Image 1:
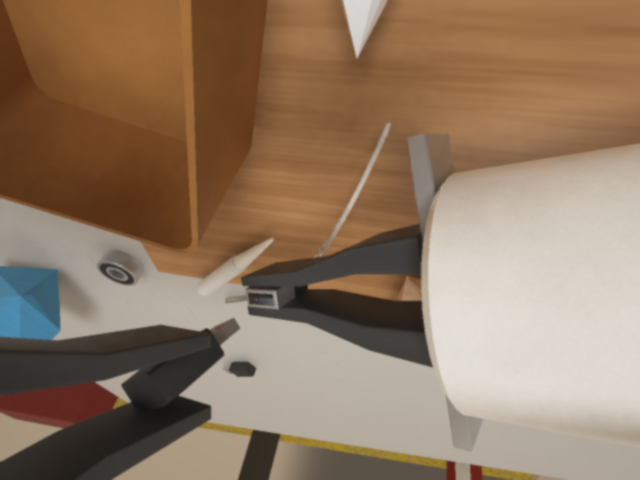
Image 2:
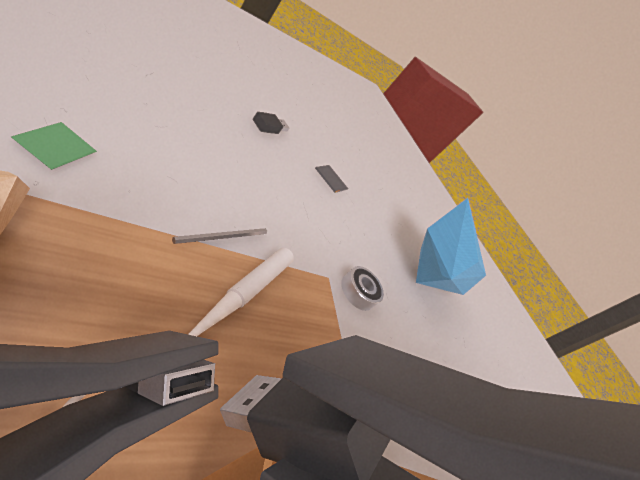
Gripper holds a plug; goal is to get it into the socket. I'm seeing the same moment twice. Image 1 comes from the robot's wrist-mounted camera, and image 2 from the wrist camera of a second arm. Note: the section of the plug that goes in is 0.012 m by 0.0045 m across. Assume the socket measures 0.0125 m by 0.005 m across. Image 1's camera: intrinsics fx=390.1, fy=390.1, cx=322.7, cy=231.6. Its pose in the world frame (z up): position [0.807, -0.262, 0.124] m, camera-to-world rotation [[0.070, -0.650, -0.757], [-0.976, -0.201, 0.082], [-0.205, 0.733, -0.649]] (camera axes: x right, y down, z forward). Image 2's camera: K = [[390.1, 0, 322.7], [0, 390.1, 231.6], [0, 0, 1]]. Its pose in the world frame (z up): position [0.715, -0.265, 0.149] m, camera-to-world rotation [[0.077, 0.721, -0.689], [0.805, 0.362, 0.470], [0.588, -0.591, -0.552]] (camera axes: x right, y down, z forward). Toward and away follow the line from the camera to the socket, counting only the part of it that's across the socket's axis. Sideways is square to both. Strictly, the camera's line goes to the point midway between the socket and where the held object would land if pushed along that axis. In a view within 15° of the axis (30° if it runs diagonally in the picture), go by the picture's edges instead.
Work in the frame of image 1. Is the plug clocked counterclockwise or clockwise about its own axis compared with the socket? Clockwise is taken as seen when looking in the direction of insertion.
Counterclockwise
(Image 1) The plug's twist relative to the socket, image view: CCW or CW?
CCW
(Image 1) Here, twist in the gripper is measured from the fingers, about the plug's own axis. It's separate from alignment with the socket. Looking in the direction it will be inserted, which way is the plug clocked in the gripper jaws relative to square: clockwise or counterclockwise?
Counterclockwise
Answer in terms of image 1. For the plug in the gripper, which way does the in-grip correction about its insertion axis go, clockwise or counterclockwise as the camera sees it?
clockwise
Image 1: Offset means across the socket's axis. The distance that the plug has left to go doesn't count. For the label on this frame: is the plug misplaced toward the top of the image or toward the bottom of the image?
Bottom
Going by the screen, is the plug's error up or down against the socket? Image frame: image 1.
The error is down on the screen.
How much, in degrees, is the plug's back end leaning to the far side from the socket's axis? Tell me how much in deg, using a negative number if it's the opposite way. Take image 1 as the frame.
+4
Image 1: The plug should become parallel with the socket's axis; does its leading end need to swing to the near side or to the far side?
Far side
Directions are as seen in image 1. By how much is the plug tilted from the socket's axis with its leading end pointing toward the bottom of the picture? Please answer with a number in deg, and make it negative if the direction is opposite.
-6
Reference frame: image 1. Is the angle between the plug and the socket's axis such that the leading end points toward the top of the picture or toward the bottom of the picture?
Up
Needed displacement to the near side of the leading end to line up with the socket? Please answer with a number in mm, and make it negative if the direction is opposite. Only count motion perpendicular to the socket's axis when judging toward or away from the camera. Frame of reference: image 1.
-0.5
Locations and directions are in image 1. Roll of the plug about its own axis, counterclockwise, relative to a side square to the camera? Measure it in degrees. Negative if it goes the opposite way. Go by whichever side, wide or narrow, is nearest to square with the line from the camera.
-9
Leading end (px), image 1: x=227, y=327
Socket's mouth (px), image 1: x=260, y=299
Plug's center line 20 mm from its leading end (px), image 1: x=184, y=361
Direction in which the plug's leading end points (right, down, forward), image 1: [0.46, -0.32, 0.83]
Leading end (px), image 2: x=241, y=399
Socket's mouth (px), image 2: x=191, y=383
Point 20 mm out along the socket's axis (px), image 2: x=241, y=403
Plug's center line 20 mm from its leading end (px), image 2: x=310, y=412
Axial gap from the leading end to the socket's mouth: 21.8 mm
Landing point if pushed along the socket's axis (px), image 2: x=186, y=377
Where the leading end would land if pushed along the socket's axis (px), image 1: x=264, y=304
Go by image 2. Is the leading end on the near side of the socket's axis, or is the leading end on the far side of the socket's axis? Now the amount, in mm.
2.3 mm to the near side
